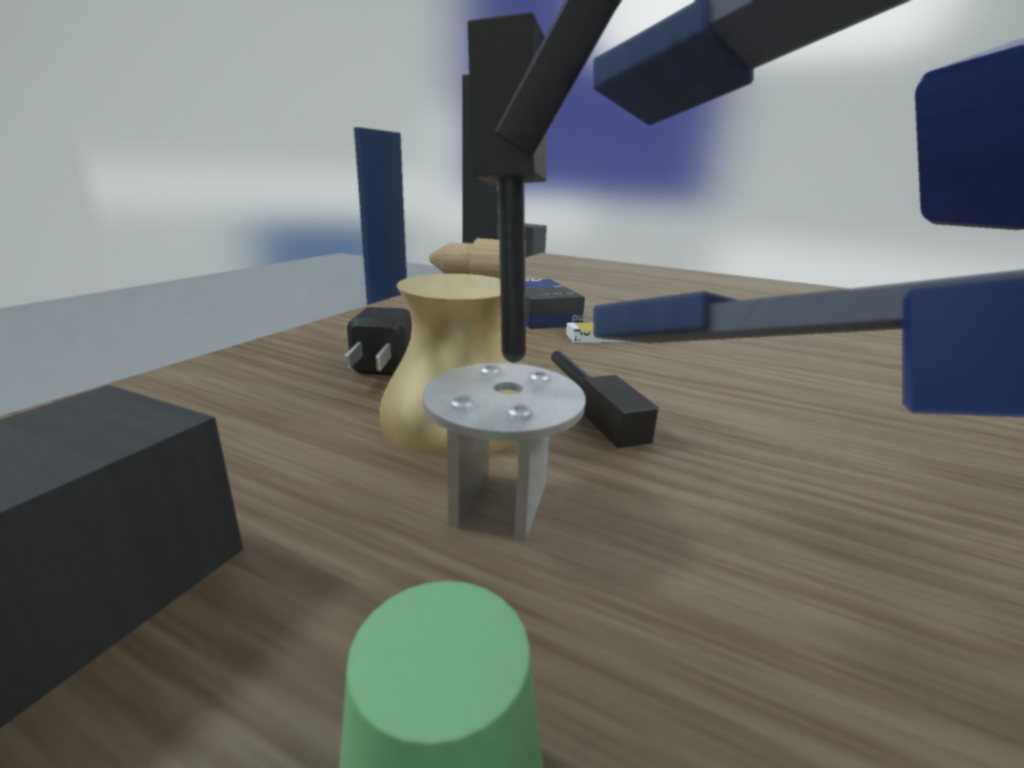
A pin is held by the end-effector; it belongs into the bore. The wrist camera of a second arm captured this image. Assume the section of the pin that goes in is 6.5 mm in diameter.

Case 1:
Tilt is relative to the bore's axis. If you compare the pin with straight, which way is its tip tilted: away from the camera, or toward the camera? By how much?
Toward the camera, 9 degrees
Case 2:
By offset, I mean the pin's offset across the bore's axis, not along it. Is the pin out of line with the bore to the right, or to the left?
right
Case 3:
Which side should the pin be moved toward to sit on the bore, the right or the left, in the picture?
left
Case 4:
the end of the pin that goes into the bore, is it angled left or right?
right
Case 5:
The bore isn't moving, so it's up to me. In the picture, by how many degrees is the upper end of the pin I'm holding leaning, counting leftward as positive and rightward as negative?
3°
